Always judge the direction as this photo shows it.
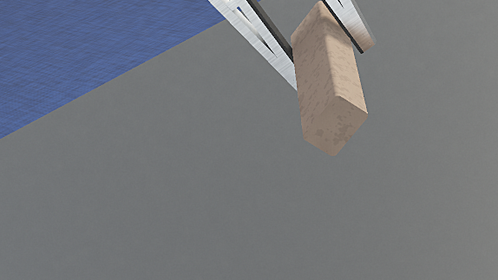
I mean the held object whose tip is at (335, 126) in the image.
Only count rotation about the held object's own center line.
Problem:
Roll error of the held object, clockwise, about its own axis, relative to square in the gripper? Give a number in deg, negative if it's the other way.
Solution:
-16
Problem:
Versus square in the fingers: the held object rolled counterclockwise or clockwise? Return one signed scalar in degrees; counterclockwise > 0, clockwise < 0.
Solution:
16
